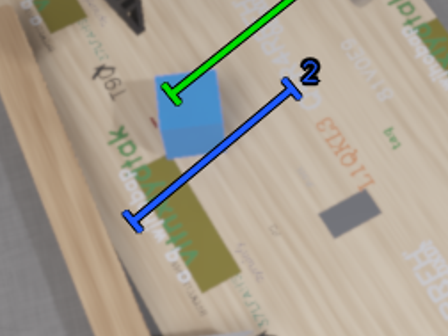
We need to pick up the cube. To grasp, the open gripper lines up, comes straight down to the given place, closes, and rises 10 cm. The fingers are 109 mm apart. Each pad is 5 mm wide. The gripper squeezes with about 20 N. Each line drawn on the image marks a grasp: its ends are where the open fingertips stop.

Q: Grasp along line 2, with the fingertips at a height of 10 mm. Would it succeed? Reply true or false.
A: false
